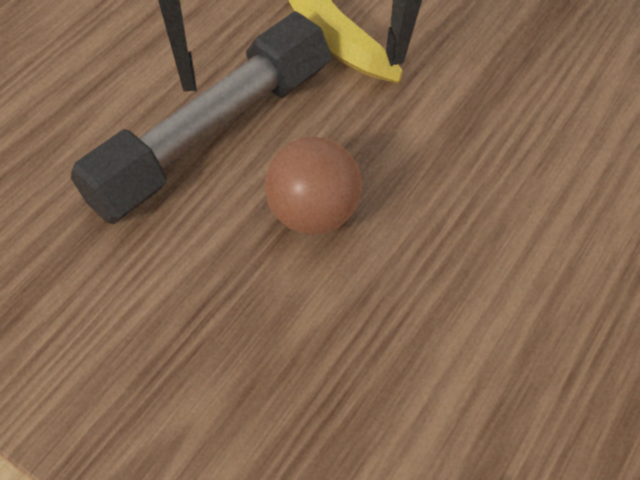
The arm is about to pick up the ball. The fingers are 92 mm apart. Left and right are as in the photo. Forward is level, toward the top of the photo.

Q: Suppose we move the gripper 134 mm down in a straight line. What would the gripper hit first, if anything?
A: The table
